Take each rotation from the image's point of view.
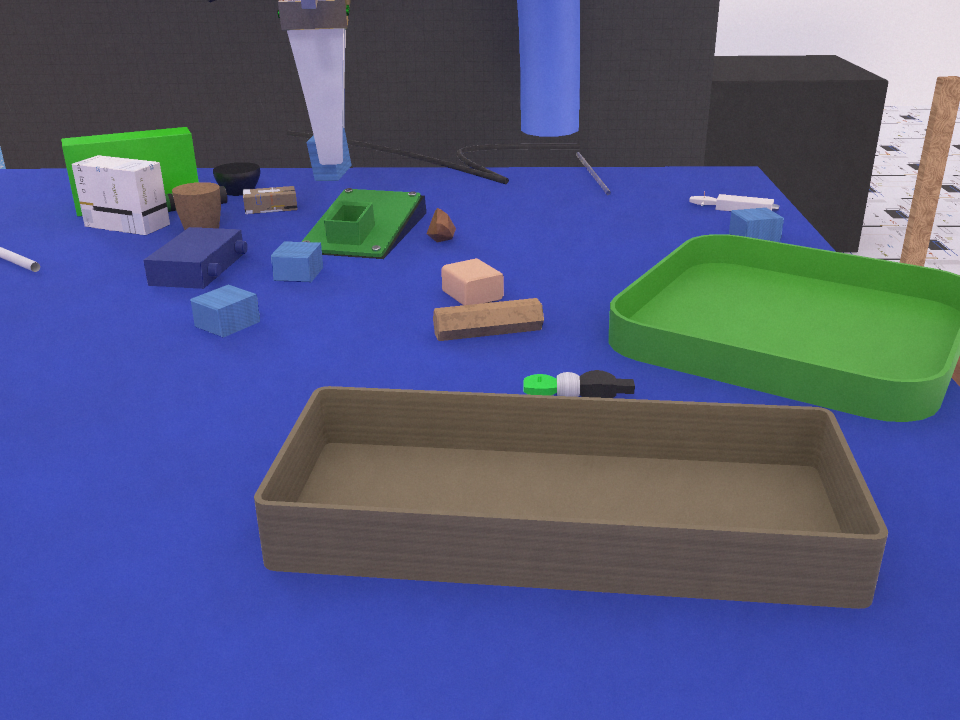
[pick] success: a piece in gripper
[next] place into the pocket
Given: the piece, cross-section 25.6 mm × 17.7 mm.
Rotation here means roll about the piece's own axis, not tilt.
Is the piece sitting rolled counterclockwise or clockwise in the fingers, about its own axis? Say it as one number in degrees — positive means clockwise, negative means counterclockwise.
18
